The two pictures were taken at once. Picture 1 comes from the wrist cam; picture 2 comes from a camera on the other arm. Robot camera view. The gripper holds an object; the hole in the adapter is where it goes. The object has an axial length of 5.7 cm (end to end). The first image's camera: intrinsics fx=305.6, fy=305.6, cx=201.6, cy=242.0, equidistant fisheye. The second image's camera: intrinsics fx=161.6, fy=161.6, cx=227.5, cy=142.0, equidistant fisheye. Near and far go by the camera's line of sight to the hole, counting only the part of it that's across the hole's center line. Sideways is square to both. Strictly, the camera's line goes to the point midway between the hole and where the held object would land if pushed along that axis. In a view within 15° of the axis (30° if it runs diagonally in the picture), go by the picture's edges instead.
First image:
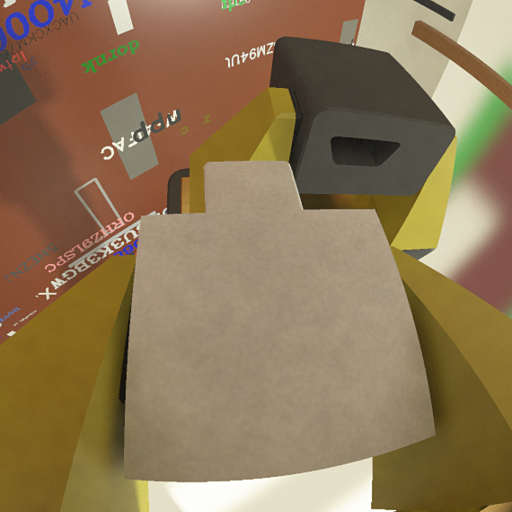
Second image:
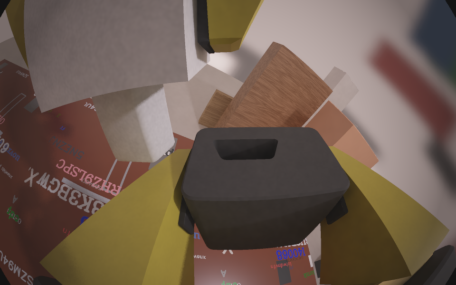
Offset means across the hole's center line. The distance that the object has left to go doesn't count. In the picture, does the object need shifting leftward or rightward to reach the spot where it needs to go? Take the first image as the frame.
It needs shifting rightward.

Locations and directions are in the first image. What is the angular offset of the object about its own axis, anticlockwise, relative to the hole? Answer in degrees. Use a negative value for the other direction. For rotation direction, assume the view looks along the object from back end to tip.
0

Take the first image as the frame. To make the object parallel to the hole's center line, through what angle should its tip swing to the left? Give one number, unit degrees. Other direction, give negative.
-1

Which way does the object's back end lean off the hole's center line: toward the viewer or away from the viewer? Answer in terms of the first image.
Toward

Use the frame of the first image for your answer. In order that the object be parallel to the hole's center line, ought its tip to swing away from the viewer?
No
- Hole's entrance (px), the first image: [362, 152]
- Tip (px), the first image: [246, 173]
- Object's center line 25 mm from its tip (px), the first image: [260, 273]
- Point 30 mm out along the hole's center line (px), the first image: [407, 264]
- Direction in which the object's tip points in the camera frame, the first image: [-0.02, -0.84, 0.54]
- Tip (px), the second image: [140, 152]
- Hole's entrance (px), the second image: [246, 148]
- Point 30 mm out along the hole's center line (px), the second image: [249, 30]
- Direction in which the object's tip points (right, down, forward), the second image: [0.02, 0.82, 0.57]
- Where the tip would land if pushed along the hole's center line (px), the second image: [144, 160]
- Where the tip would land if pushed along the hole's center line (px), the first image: [244, 164]
